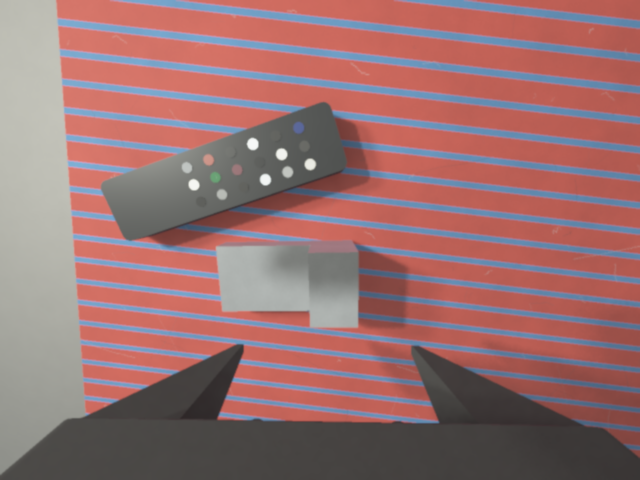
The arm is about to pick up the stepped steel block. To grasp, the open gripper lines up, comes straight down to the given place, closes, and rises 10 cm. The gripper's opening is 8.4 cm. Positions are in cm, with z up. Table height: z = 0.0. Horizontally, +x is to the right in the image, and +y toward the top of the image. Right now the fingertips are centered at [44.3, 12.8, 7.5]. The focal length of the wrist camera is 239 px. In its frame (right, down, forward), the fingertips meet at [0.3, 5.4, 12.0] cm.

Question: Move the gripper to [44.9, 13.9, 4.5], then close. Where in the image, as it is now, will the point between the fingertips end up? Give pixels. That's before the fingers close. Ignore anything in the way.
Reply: [335, 302]

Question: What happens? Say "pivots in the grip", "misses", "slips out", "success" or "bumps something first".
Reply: misses
